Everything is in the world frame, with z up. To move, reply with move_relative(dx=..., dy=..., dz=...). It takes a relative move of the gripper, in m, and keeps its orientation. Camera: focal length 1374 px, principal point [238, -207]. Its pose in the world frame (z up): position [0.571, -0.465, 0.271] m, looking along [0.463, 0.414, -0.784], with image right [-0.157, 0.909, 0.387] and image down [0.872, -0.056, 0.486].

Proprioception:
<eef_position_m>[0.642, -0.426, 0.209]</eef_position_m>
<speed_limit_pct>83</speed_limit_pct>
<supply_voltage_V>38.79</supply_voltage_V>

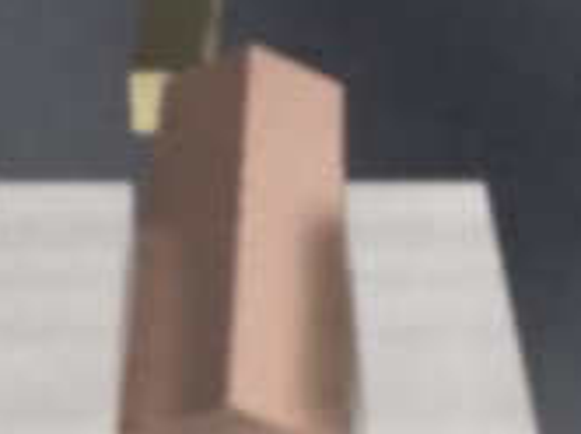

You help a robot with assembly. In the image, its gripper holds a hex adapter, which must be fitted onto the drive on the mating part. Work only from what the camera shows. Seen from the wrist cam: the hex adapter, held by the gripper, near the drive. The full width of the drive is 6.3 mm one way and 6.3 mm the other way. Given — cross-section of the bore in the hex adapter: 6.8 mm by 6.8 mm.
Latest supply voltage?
38.79 V
